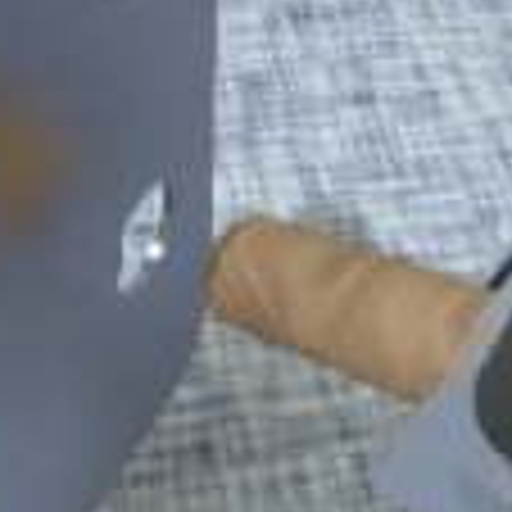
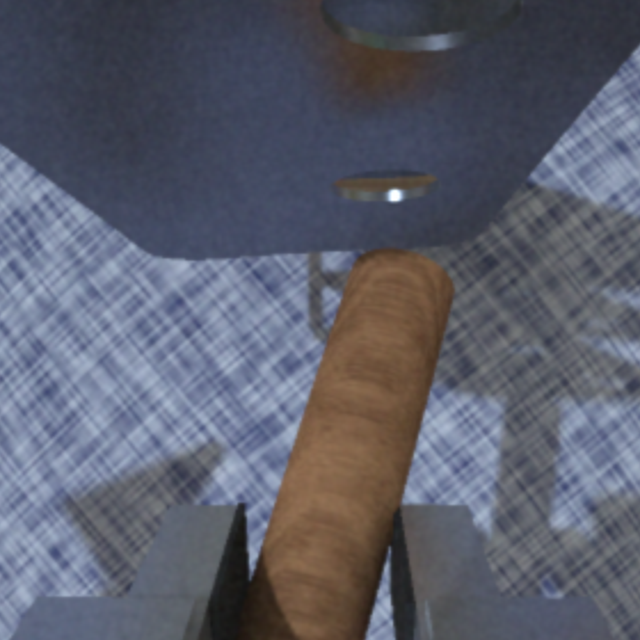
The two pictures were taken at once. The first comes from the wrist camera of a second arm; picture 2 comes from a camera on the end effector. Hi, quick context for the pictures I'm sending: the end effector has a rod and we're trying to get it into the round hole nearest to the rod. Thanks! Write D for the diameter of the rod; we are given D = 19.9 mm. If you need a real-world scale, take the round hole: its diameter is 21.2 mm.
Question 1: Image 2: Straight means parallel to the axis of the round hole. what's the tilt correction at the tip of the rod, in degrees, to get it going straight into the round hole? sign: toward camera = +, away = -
+28.4°

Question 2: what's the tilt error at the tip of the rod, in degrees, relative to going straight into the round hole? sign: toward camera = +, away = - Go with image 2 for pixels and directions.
-28.4°

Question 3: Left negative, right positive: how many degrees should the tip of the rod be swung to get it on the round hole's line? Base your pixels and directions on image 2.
-15.4°

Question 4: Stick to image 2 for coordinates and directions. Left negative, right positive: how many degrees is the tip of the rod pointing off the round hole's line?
15.4°

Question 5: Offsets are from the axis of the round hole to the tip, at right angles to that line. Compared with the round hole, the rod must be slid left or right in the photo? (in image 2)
Left

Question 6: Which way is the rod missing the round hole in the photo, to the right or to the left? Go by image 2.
It's missing it to the right.

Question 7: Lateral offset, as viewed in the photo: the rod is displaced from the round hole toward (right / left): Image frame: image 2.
Right
